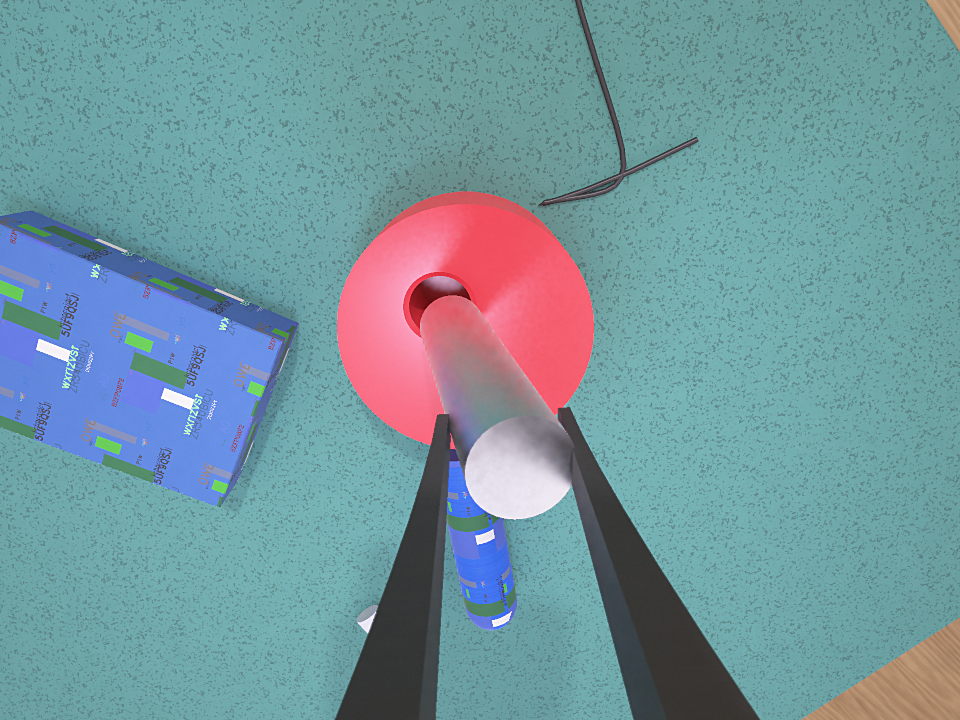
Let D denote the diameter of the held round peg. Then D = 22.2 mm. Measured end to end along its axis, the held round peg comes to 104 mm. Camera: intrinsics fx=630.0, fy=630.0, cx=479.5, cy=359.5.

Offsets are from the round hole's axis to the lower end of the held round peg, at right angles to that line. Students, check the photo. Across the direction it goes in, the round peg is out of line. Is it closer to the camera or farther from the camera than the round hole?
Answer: Farther

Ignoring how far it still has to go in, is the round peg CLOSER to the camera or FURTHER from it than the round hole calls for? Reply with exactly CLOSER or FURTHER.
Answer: FURTHER

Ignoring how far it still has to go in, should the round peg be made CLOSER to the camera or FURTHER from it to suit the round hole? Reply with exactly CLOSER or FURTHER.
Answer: CLOSER

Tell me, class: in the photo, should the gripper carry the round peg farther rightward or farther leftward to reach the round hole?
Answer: It should carry it farther leftward.

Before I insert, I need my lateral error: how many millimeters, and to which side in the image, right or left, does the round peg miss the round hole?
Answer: 5 mm, right

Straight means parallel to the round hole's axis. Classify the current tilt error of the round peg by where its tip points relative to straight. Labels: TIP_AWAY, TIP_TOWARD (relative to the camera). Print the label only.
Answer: TIP_AWAY

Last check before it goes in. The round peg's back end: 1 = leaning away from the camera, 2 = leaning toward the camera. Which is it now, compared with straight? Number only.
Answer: 2

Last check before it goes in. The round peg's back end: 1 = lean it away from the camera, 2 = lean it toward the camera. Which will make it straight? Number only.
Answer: 1

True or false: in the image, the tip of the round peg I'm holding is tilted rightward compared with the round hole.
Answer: False
